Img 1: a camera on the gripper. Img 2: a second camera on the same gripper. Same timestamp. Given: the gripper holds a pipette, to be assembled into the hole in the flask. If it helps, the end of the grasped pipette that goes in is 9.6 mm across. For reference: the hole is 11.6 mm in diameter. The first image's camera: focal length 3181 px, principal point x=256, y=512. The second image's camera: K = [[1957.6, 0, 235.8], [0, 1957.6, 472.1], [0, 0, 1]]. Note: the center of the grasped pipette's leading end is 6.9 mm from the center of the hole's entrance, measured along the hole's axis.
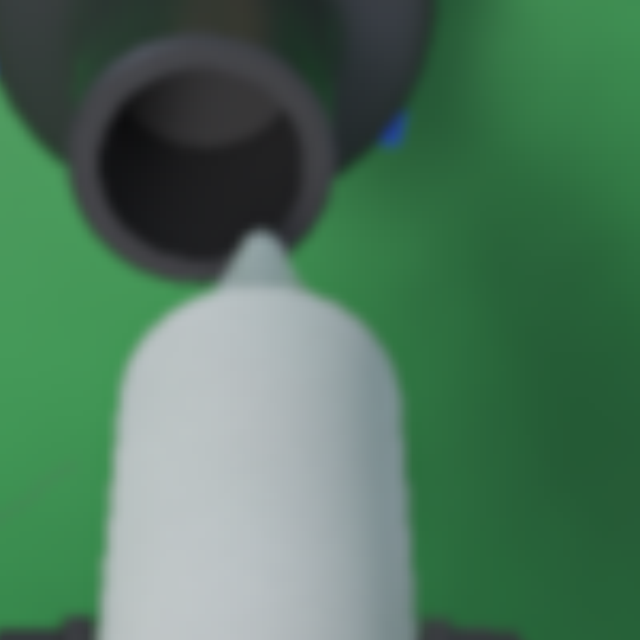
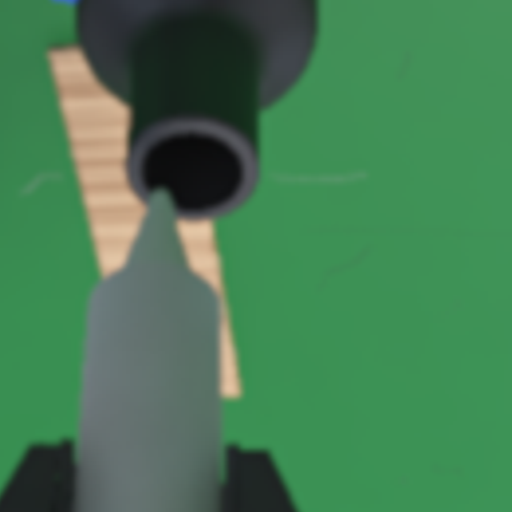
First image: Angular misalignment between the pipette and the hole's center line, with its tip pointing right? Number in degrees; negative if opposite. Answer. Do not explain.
0
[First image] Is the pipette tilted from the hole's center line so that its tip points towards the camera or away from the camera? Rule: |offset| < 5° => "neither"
neither
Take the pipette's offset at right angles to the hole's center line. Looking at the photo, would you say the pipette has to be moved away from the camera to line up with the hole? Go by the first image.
No
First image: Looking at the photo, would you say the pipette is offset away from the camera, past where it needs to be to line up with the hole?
Yes
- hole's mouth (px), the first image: x=200, y=166
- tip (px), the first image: x=261, y=250
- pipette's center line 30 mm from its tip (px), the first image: x=258, y=532
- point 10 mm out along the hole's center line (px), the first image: x=198, y=238
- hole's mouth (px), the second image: x=192, y=172
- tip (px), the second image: x=160, y=197
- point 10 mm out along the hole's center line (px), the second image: x=190, y=232
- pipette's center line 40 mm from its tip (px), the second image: x=149, y=468
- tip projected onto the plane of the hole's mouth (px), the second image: x=161, y=156
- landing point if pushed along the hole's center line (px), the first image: x=261, y=200
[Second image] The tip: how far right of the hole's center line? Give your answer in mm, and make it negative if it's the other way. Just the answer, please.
-3
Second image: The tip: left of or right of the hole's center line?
left
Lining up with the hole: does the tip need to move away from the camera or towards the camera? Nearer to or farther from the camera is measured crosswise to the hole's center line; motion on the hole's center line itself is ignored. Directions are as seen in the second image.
away
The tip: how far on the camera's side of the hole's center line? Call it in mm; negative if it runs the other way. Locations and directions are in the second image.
+2
